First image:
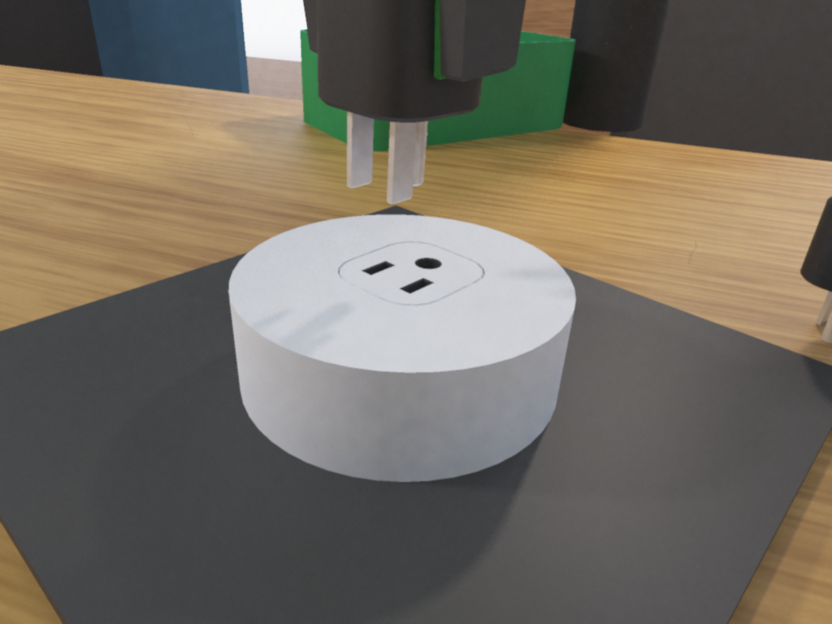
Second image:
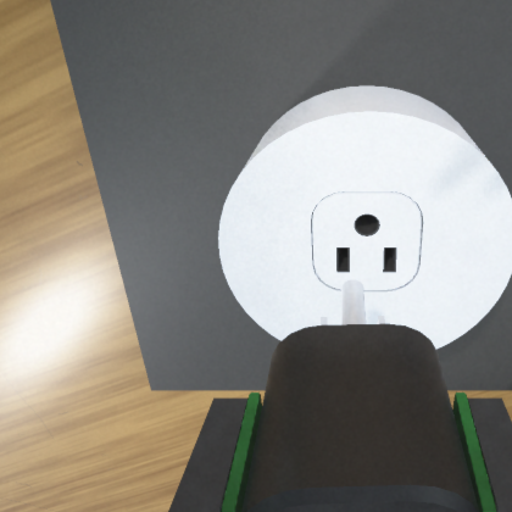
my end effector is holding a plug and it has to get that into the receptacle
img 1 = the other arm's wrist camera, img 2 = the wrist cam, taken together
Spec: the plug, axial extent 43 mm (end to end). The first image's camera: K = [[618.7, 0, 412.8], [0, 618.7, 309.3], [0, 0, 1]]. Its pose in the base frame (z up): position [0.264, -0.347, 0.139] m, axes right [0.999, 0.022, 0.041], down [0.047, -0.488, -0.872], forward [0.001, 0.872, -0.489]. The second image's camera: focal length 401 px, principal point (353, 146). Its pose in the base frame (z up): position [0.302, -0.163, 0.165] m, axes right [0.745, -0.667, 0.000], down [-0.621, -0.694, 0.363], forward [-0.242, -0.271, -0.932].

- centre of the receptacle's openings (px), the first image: (412, 270)
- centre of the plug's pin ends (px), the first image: (395, 188)
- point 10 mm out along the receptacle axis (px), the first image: (413, 231)
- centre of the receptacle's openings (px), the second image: (366, 244)
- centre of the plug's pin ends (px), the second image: (352, 308)
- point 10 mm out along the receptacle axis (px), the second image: (368, 268)
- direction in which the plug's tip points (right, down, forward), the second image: [-0.02, -0.36, 0.93]
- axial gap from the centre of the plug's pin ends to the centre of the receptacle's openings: 20.1 mm
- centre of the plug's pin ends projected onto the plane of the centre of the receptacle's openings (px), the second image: (352, 252)
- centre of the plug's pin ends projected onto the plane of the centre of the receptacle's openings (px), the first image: (393, 268)
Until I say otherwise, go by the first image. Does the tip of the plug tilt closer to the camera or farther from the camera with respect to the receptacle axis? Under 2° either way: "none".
none
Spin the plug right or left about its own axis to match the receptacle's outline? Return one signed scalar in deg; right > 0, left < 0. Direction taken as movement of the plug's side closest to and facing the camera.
0
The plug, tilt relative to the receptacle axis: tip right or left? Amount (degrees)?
left, 1°
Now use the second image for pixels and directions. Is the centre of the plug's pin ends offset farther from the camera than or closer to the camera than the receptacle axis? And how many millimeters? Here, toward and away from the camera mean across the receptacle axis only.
farther, 2.7 mm
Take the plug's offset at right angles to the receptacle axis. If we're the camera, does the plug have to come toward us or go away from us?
toward us
